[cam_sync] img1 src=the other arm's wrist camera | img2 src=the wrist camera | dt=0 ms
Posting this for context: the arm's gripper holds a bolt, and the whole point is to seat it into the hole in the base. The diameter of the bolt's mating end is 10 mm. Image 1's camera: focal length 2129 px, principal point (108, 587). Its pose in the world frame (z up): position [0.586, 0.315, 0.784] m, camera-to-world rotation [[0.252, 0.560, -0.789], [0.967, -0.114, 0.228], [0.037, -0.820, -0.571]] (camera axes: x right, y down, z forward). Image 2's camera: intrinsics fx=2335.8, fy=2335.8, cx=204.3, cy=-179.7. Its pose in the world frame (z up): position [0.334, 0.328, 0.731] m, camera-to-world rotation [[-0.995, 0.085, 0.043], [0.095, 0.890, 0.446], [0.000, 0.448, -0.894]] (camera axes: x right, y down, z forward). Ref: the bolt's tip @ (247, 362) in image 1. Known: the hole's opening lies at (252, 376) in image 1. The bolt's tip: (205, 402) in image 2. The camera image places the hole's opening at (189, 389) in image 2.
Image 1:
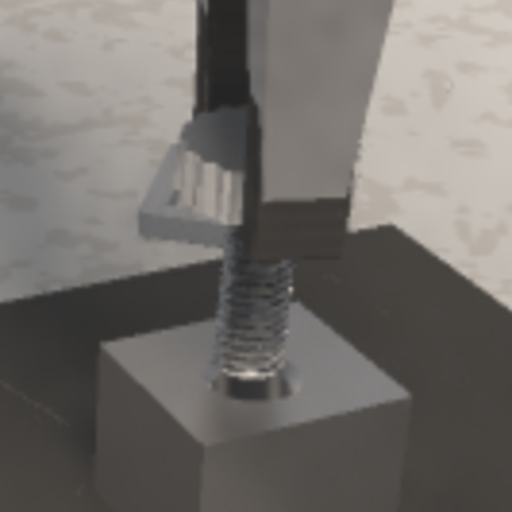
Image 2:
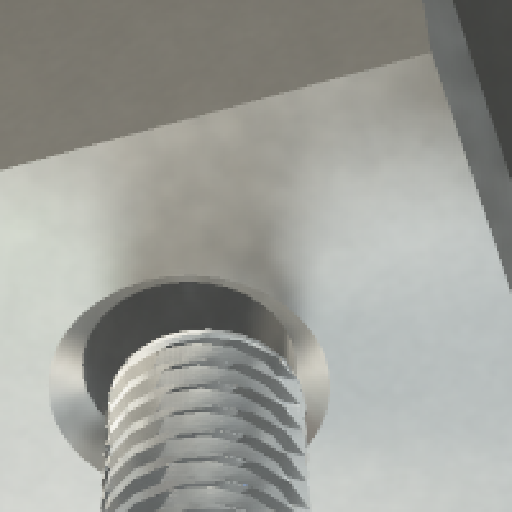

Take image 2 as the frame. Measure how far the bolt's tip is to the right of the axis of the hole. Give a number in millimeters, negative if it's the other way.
0.8

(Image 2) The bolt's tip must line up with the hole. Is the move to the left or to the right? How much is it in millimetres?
0.8 mm left
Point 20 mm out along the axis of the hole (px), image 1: (263, 244)

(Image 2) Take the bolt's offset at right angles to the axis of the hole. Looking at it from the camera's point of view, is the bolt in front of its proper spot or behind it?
front

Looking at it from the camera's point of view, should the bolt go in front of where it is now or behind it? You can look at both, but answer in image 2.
behind

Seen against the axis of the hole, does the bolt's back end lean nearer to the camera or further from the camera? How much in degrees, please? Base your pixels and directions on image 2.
1.0 degrees further
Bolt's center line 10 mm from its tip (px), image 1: (254, 297)
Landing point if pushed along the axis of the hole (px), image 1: (246, 373)
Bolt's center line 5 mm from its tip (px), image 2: (205, 475)
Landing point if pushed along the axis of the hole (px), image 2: (205, 379)
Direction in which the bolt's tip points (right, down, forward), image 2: [0.00, -0.46, 0.89]
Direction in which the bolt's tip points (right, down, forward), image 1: [-0.05, 0.82, 0.57]
